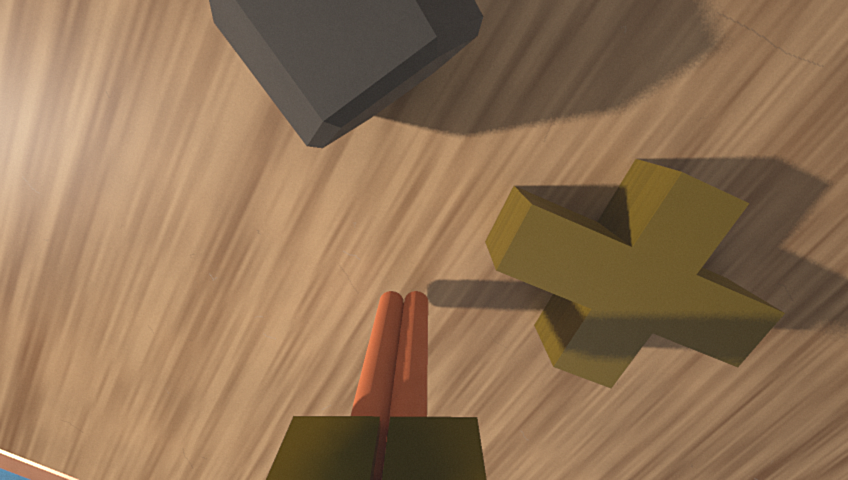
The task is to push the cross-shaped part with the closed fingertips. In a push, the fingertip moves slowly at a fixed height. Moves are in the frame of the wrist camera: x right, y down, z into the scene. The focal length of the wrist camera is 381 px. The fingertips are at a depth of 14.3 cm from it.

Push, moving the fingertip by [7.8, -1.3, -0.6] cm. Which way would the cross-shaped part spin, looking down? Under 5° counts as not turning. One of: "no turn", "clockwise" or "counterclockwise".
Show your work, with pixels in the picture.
The push goes from [404, 304] to [620, 272].
In the picture, it goes mostly right.
The center of mass is at [623, 274]. Projected to the push's height, it's at [619, 270].
The push's line passes through the center of mass.
Pushing right, through the center of mass, slides it with almost no turn.
Answer: no turn

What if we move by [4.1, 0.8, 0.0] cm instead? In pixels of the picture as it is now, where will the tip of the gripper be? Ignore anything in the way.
[512, 326]
